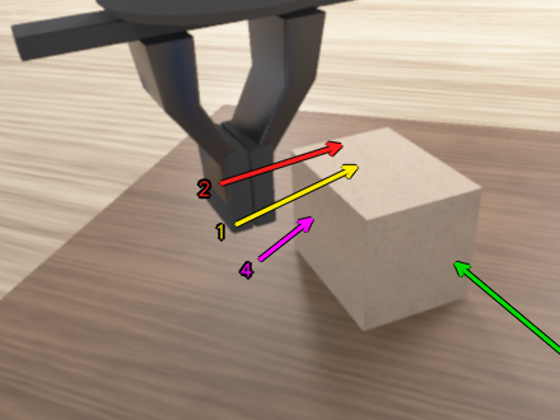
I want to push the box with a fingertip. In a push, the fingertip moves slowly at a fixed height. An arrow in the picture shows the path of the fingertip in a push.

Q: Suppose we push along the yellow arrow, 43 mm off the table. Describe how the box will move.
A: It slides, and turns clockwise by about 20° (seen from above).
